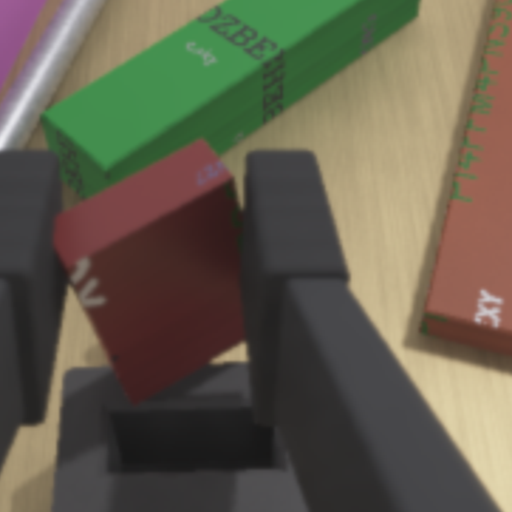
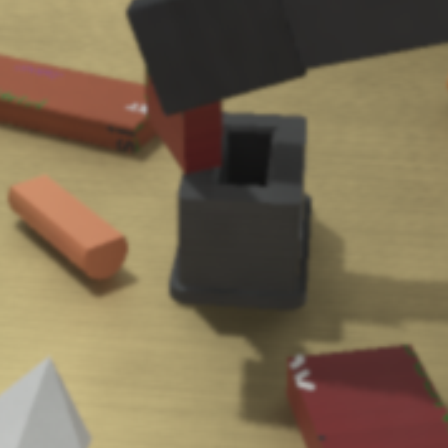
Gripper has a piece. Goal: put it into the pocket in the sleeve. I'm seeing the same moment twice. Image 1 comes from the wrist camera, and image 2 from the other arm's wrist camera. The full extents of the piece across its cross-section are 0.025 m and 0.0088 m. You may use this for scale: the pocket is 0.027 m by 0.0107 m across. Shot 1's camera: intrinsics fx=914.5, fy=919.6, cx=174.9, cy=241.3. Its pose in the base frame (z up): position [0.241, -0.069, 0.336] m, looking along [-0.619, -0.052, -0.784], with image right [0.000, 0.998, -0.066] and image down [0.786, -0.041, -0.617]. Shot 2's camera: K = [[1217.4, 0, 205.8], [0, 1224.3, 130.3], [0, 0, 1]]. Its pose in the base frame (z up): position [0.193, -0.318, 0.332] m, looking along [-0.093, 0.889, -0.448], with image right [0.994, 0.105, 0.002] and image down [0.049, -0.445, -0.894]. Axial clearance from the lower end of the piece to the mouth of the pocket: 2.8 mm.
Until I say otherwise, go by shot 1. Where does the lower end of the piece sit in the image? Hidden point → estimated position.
[188, 348]
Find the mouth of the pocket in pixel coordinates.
[191, 436]
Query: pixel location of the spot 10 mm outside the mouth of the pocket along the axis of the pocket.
[188, 405]
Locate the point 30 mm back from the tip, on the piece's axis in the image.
[150, 238]
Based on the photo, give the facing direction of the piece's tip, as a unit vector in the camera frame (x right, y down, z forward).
[0.19, 0.60, 0.78]
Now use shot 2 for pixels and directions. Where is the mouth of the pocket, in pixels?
[246, 154]
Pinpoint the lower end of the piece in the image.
[182, 140]
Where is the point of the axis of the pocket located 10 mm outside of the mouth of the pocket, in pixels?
[246, 114]
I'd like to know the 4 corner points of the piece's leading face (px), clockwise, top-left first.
[145, 116], [180, 108], [221, 166], [184, 175]
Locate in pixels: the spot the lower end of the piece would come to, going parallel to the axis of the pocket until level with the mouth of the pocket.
[182, 151]
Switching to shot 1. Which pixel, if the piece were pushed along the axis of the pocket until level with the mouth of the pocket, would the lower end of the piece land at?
[189, 357]
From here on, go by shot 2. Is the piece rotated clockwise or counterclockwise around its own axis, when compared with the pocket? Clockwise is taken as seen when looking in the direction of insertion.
counterclockwise
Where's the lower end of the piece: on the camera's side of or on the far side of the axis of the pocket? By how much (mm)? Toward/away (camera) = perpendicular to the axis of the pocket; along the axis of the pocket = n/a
far side, 1.2 mm
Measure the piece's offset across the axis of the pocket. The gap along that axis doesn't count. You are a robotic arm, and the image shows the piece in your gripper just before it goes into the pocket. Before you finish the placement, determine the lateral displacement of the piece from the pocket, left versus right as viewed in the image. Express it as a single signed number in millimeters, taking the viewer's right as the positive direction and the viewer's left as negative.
-14.4 mm
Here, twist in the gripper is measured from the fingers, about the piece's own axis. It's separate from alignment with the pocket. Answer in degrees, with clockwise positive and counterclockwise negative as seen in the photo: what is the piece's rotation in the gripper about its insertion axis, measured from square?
-28°
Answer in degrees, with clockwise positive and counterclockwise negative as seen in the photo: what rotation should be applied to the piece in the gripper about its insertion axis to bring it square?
+28°
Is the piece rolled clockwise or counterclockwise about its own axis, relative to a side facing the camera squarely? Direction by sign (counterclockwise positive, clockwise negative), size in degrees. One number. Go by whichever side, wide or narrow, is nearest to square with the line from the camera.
21
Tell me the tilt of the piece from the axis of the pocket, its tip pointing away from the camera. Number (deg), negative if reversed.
7
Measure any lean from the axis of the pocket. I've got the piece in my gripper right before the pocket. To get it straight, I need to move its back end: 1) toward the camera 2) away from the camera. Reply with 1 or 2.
2
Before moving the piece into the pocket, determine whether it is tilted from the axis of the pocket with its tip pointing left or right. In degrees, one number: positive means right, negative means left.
0
